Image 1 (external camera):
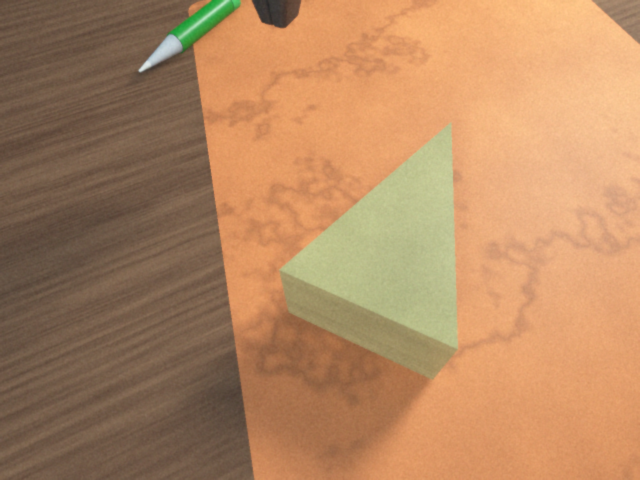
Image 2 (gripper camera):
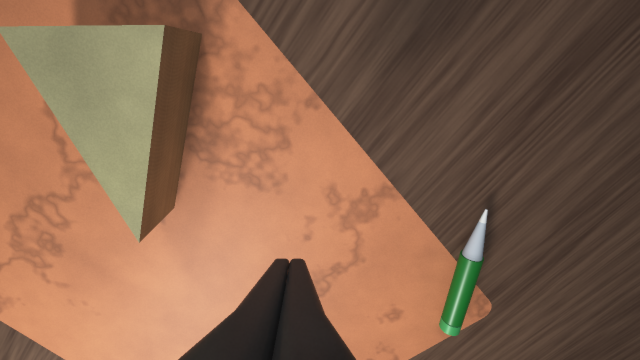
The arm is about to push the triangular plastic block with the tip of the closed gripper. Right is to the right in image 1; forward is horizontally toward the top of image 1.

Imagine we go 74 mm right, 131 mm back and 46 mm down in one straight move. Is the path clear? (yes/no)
no
